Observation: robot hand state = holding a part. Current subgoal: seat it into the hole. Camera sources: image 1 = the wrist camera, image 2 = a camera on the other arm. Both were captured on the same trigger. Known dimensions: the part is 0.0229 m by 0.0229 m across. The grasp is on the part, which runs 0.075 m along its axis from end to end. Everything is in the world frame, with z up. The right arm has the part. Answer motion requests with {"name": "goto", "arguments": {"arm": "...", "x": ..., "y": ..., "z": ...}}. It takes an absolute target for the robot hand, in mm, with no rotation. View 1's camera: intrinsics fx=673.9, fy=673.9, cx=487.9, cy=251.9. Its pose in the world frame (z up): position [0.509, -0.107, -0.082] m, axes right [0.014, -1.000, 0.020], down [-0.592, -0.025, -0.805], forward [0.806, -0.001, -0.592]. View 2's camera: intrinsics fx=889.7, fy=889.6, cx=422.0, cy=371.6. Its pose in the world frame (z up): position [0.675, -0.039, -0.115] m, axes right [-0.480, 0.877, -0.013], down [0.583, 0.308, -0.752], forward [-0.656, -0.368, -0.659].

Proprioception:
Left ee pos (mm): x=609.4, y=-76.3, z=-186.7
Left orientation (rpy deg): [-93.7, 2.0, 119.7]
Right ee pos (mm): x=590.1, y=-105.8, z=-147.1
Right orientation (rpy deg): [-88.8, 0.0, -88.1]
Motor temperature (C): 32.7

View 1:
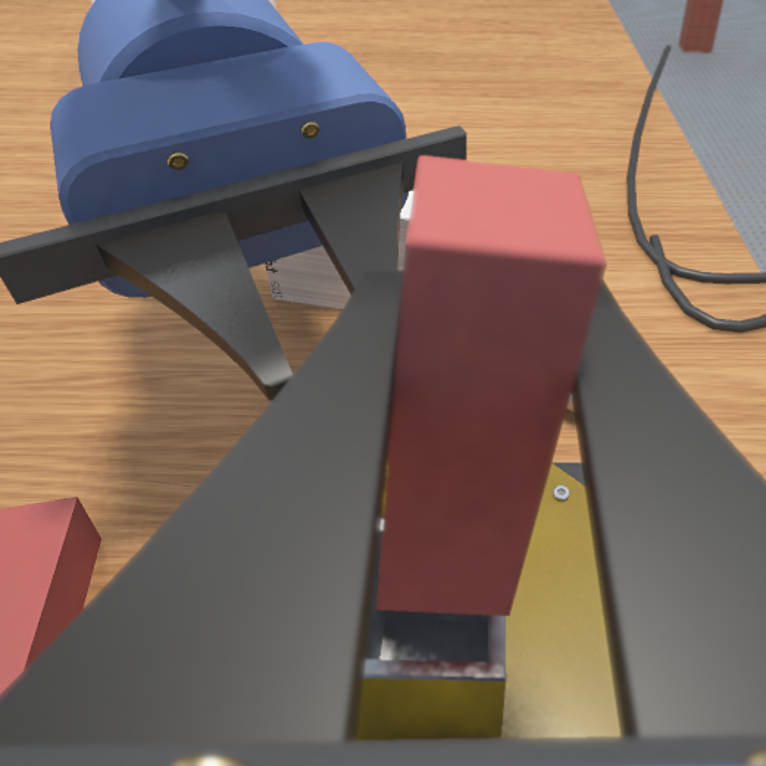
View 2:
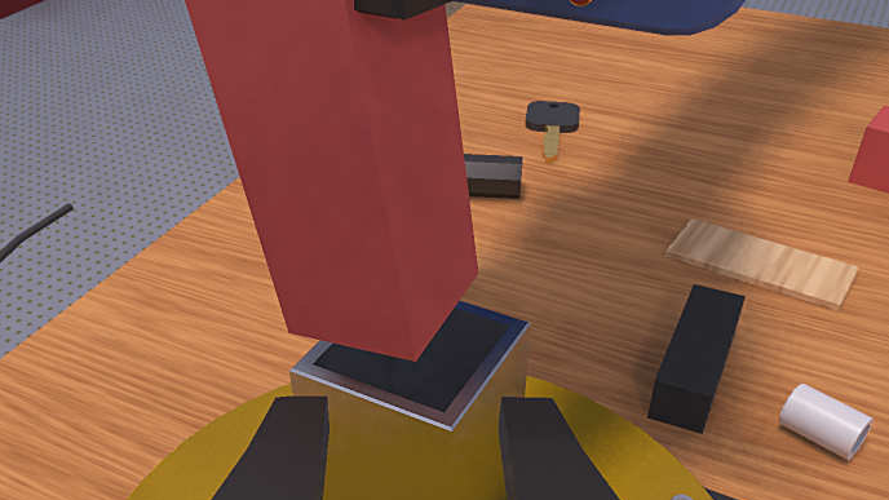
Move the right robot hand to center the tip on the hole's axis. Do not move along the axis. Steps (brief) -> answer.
Now at x=590.1, y=-105.8, z=-147.1
Move by x=-2.6, y=3.5, z=0.0
x: 590.1 - 2.6 = 587.5
y: -105.8 + 3.5 = -102.3
z: -147.1 + 0.0 = -147.1
So: {"name": "goto", "arguments": {"arm": "right", "x": 587.5, "y": -102.3, "z": -147.1}}
